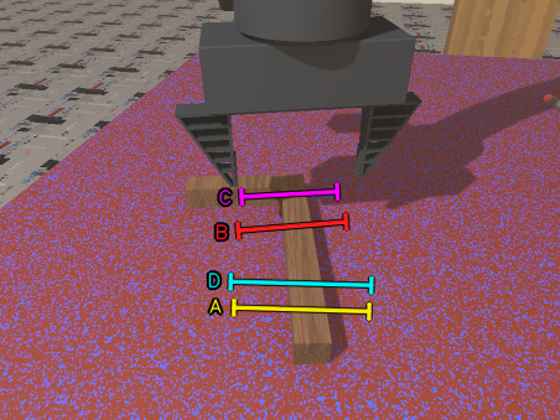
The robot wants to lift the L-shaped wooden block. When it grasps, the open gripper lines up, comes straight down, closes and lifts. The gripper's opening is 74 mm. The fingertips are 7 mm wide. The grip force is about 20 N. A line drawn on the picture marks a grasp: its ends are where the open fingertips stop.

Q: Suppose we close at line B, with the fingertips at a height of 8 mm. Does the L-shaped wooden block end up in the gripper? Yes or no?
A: Yes
